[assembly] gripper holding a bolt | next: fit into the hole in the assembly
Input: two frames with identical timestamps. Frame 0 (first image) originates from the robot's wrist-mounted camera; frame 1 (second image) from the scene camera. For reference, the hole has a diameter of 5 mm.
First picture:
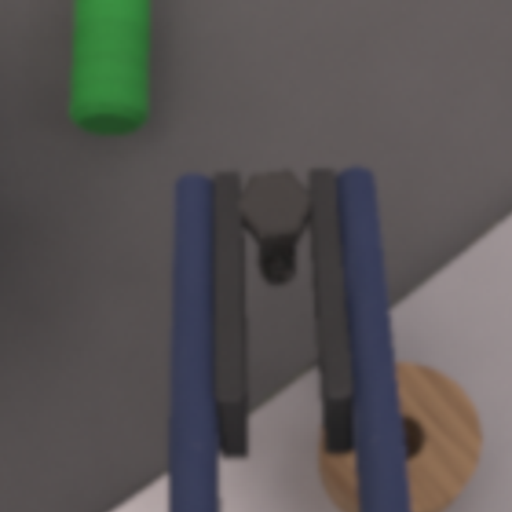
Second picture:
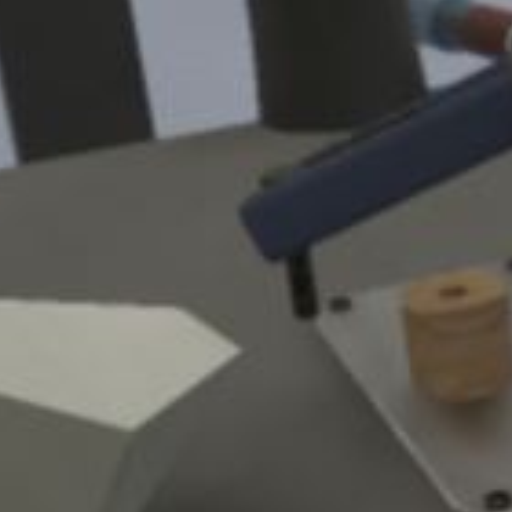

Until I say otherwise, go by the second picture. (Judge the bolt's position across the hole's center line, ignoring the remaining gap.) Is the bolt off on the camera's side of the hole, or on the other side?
the camera's side
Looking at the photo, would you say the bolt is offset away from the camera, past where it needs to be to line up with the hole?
No
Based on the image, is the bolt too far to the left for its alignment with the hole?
Yes
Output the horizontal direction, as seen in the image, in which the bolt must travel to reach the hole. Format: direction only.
right
